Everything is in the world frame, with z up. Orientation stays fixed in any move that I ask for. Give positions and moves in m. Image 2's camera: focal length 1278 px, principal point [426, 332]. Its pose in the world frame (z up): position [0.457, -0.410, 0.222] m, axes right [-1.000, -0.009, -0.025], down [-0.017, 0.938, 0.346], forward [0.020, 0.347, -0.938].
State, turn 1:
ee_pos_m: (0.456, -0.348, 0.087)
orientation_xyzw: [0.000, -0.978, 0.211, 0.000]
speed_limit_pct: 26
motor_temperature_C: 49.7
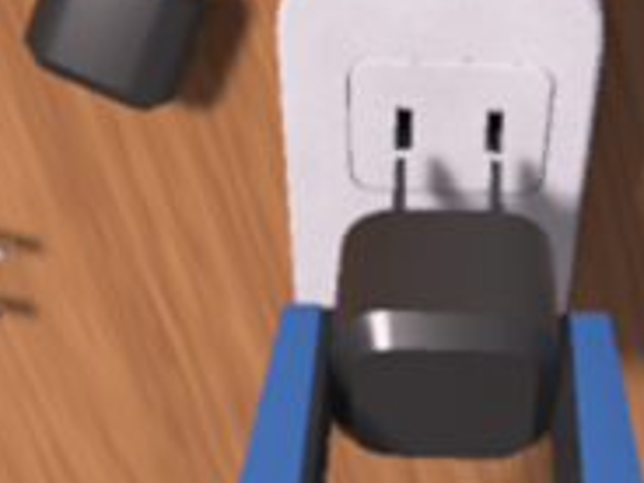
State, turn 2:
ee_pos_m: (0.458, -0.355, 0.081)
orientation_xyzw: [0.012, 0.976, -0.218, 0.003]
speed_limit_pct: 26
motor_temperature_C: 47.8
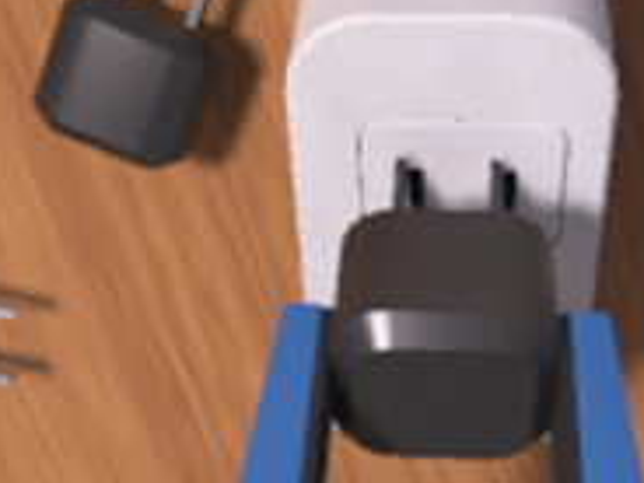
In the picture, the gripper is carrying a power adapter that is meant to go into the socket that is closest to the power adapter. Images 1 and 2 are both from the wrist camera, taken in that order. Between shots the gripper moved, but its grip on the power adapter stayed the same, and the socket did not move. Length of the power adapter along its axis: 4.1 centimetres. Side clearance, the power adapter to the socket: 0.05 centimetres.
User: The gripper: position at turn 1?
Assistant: (0.456, -0.348, 0.087)
